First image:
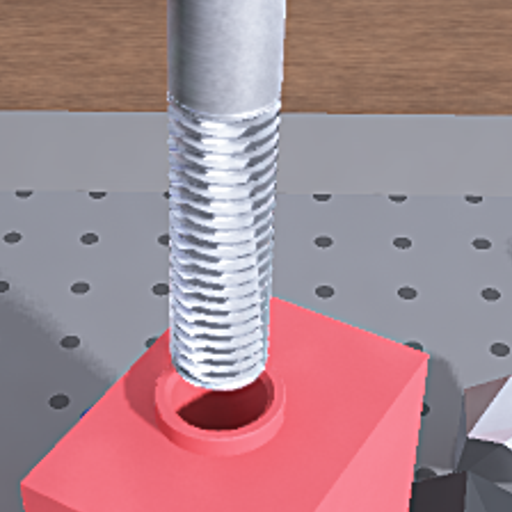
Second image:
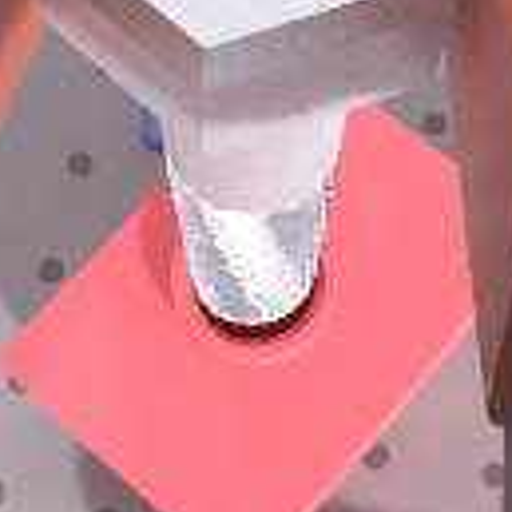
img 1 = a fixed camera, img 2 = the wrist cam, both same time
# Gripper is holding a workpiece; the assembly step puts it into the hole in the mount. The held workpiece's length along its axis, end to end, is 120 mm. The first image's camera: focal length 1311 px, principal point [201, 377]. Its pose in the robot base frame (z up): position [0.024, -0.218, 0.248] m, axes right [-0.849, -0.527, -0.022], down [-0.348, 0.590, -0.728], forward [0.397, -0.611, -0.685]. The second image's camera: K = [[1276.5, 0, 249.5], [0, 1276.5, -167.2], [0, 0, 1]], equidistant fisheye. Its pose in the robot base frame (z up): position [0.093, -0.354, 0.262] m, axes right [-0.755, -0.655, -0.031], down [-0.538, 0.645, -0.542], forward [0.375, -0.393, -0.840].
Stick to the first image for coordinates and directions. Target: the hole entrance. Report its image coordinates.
[219, 391]

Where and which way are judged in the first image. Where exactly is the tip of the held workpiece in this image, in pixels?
[218, 360]

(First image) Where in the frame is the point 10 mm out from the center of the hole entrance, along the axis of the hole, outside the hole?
[218, 356]

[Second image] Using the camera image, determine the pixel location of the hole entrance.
[253, 277]

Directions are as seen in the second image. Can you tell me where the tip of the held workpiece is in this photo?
[252, 264]

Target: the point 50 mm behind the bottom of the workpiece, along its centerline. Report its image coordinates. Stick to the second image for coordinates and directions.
[252, 164]

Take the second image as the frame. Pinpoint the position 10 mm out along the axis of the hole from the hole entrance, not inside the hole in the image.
[252, 263]

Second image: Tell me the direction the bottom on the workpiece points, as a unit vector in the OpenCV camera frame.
[0.00, 0.55, 0.84]

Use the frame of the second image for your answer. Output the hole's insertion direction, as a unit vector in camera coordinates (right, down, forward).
[0.03, 0.54, 0.84]

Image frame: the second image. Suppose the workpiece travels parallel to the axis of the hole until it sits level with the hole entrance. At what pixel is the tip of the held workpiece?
[253, 276]

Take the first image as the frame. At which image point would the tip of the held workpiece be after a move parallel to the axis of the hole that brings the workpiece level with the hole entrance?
[219, 391]

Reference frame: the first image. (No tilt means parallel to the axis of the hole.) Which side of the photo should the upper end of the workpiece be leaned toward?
The left.

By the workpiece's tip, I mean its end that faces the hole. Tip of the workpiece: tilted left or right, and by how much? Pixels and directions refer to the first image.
Left by 2°

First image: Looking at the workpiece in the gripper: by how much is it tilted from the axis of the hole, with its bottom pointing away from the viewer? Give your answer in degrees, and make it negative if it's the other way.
0
